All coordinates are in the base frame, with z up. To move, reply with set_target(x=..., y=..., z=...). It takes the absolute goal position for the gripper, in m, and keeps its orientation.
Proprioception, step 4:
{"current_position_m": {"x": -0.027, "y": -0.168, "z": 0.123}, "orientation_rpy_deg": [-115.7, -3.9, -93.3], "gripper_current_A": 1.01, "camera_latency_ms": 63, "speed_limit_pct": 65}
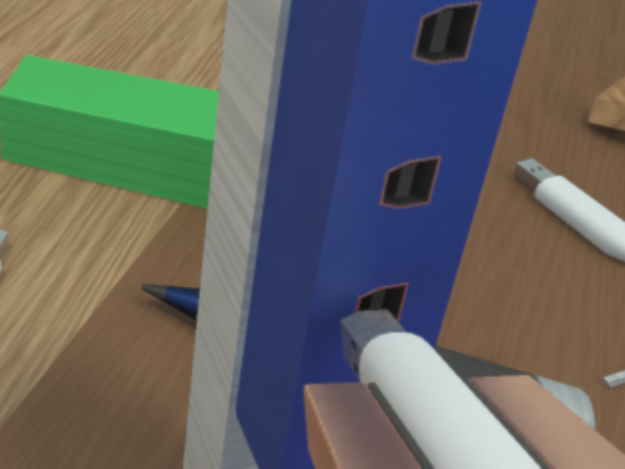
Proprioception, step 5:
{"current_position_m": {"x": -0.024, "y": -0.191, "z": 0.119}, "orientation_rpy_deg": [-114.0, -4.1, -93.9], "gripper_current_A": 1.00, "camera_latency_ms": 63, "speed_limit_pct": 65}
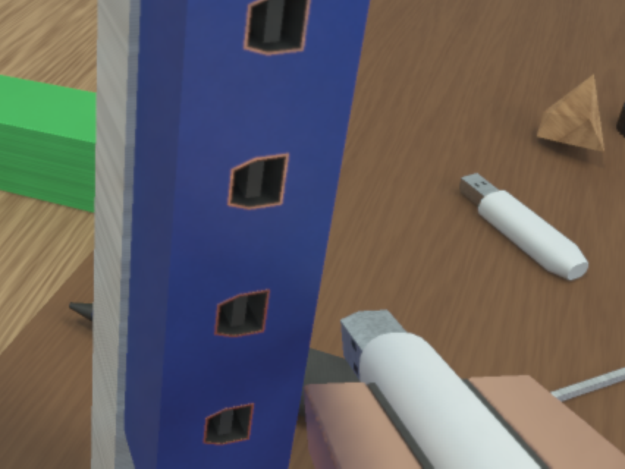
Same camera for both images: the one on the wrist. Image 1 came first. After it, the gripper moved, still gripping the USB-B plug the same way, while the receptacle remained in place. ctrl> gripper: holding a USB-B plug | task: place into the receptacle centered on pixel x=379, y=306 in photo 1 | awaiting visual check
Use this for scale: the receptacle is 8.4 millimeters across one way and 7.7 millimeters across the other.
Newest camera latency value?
63 ms

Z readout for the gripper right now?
0.119

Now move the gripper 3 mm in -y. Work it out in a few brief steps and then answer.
Now at {"x": -0.024, "y": -0.191, "z": 0.119}
Move by {"x": 0.000, "y": -0.003, "z": 0.000}
x: -0.024 + 0.000 = -0.024
y: -0.191 - 0.003 = -0.194
z: 0.119 + 0.000 = 0.119
Answer: set_target(x=-0.024, y=-0.194, z=0.119)
